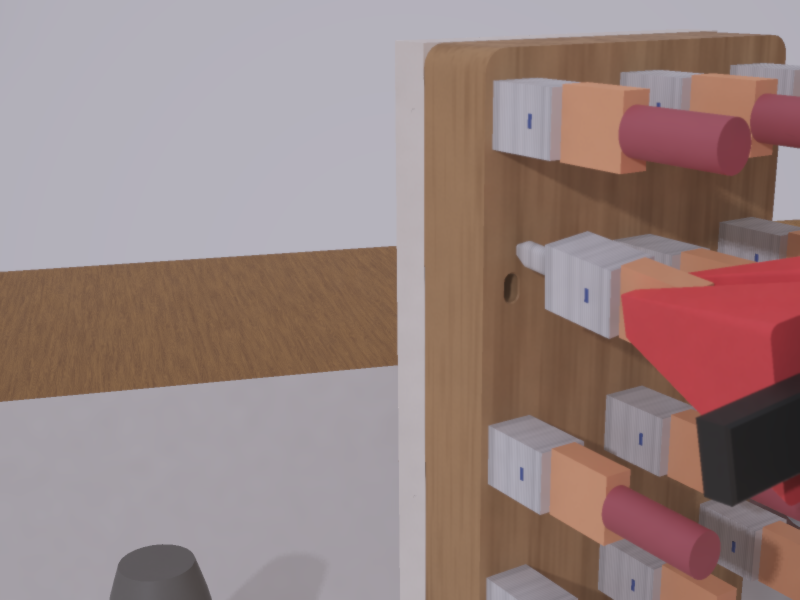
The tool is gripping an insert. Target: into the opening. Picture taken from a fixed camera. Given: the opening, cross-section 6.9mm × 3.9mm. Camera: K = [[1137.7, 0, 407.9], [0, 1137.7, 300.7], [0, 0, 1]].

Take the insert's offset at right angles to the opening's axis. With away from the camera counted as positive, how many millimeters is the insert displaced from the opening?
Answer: -2.2 mm
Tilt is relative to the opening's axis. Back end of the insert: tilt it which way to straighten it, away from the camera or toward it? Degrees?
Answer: Toward the camera, 4°
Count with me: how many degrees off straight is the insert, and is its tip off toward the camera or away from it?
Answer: 4 degrees, toward the camera.
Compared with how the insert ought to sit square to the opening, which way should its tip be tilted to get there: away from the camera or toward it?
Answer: Away from the camera
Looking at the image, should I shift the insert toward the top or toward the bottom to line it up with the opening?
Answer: Shift it toward the bottom of the image.
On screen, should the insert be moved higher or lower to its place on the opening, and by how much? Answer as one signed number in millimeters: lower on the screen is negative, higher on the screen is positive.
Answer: -8.7 mm
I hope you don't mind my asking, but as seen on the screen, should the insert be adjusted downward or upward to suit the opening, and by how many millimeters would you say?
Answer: Downward, 8.7 mm
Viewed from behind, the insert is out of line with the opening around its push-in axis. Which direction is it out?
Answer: Counterclockwise
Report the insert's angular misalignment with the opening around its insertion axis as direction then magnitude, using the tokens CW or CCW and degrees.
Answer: CCW 6
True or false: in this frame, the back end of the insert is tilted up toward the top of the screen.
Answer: False
